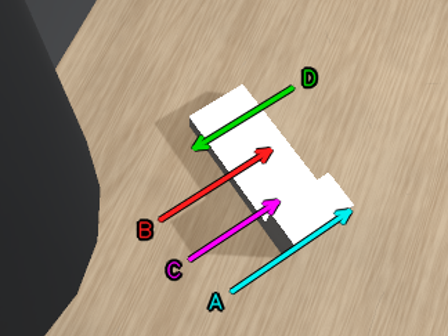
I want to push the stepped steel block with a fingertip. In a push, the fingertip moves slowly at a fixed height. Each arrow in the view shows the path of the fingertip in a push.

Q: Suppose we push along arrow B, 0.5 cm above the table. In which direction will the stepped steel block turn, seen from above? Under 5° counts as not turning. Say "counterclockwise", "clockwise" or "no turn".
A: clockwise

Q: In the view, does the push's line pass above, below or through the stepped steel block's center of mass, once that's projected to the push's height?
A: Above it

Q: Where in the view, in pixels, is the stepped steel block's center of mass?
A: (273, 178)

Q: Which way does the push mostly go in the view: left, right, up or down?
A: right
